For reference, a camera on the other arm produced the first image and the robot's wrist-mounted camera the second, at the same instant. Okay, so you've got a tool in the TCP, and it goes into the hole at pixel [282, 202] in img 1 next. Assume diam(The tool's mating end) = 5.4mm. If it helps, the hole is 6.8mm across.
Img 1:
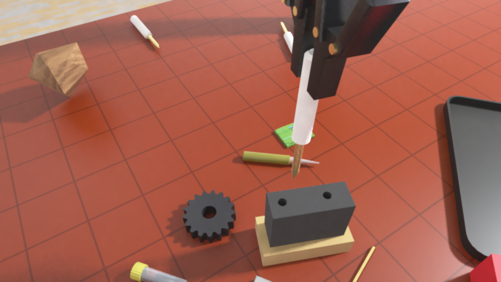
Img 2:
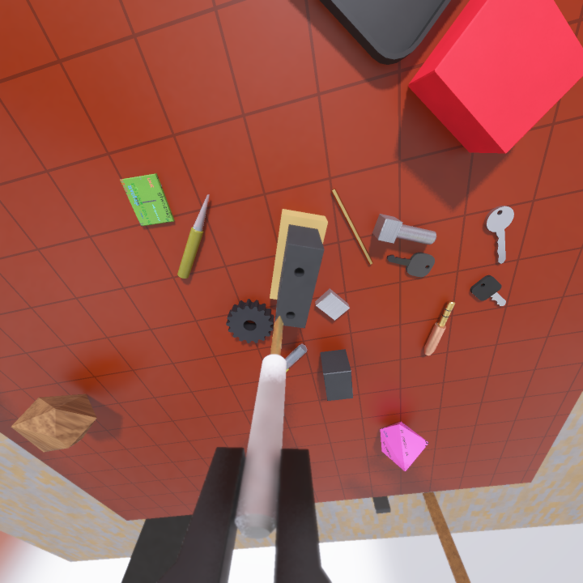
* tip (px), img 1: (293, 178)
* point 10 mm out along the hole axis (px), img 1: (283, 194)
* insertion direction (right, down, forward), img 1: [0.00, 0.68, 0.74]
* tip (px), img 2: (279, 316)
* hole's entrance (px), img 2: (290, 315)
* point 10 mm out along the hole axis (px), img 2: (290, 323)
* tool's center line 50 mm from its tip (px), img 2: (272, 376)
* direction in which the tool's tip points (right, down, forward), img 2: [0.02, -0.48, 0.88]
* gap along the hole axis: 16.1 mm
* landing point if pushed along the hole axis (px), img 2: (280, 302)
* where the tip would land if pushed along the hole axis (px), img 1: (291, 190)
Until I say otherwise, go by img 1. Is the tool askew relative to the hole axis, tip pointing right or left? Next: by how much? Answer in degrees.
left, 1 degree
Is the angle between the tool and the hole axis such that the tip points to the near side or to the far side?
near side
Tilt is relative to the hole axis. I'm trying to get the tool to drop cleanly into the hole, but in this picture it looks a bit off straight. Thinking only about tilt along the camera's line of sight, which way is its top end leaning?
Away from the camera
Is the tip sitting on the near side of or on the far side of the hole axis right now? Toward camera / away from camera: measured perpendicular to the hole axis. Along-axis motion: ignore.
far side
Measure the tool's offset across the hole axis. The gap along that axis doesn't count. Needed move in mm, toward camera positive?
11.5 mm
